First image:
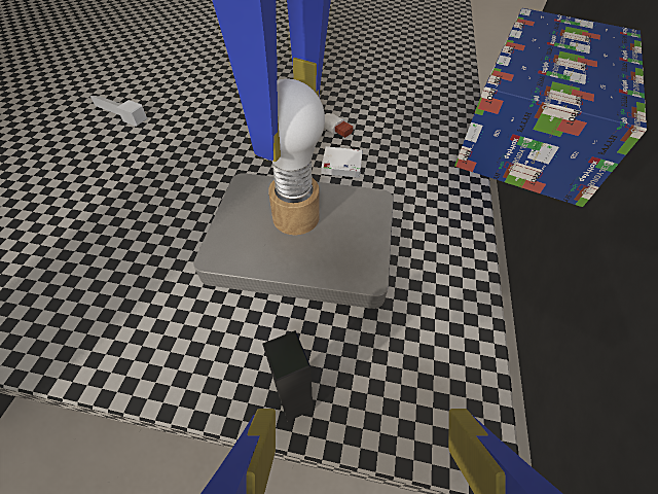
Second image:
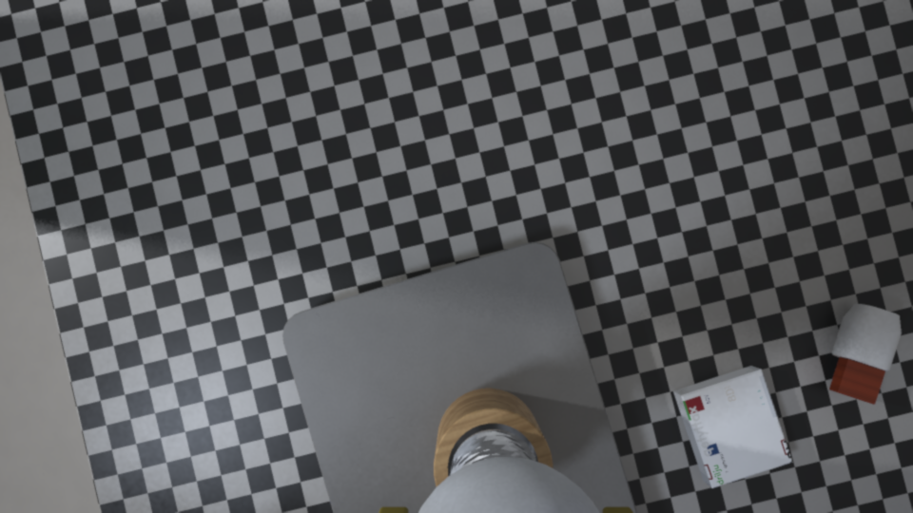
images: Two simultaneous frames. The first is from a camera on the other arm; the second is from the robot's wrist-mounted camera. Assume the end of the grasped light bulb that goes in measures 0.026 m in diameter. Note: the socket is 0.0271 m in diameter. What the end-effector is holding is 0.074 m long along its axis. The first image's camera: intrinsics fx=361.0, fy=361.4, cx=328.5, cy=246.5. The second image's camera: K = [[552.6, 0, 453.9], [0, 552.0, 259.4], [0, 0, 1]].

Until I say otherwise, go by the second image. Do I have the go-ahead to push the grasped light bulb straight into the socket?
Yes. It's lined up and straight, so slide it straight in.
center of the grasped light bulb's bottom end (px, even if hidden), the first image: [293, 186]
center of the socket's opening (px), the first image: [294, 189]
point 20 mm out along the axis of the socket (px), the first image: [292, 166]
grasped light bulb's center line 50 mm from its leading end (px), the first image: [289, 123]
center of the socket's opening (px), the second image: [493, 469]
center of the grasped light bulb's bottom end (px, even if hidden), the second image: [493, 471]
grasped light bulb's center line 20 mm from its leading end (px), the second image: [498, 499]
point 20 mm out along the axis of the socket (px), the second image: [497, 496]
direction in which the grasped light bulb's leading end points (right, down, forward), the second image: [0.01, 0.02, 1.00]
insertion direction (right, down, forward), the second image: [0.01, 0.02, 1.00]
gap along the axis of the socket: 2.2 mm
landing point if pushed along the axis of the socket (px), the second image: [493, 468]
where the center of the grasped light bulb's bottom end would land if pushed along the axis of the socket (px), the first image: [293, 189]
